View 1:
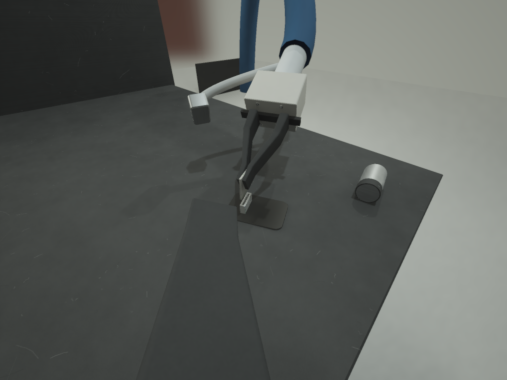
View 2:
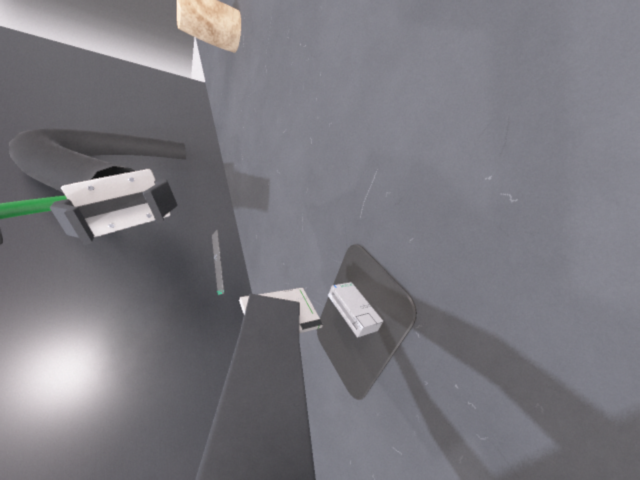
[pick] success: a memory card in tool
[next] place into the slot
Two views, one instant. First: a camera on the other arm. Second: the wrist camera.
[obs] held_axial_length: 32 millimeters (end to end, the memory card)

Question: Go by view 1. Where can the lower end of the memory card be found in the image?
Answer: [244, 193]
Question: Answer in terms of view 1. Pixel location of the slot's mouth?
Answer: [246, 198]
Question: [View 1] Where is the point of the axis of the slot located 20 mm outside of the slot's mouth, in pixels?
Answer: [245, 187]
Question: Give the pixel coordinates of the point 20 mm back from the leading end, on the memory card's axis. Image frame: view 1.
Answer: [244, 181]
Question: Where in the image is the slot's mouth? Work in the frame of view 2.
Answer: [343, 310]
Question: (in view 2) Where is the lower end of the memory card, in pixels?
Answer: [311, 306]
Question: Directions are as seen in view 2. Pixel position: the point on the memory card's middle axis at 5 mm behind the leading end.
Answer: [302, 308]
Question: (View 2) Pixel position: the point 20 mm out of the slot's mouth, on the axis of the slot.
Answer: [309, 318]
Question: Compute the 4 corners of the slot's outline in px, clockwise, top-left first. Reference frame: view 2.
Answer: [332, 291], [357, 327], [355, 330], [330, 295]
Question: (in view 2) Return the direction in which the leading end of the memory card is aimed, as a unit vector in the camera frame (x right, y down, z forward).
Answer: [0.83, -0.06, 0.55]
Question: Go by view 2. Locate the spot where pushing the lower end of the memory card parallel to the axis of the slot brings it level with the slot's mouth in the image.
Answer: [336, 301]
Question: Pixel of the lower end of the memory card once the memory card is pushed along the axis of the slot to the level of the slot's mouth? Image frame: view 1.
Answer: [244, 202]
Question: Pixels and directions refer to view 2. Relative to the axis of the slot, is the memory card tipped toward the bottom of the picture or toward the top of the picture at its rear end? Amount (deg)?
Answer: 0 deg
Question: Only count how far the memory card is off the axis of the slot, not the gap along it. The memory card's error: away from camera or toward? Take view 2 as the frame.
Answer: Away from the camera.
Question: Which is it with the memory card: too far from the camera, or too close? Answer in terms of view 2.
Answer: Too far from the camera, 5 mm.
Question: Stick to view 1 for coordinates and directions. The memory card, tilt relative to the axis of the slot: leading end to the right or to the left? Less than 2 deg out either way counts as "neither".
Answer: neither
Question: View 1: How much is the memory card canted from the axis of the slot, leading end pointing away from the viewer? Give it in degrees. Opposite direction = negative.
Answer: 1
